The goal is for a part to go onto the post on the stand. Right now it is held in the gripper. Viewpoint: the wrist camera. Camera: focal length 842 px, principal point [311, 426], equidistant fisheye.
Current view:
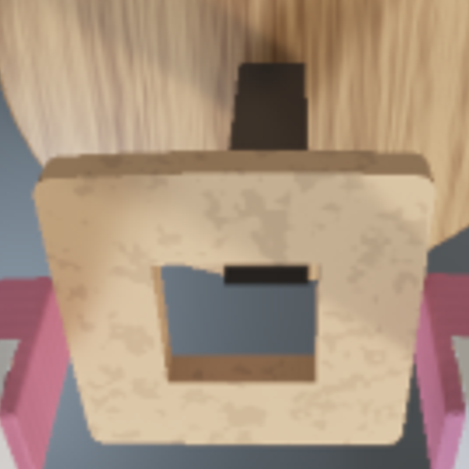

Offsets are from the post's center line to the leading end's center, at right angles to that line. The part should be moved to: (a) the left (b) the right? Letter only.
b
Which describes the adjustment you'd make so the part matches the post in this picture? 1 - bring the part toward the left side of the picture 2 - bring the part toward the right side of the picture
2
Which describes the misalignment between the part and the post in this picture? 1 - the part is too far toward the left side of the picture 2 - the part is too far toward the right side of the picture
1
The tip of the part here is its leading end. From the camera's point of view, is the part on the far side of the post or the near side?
The far side
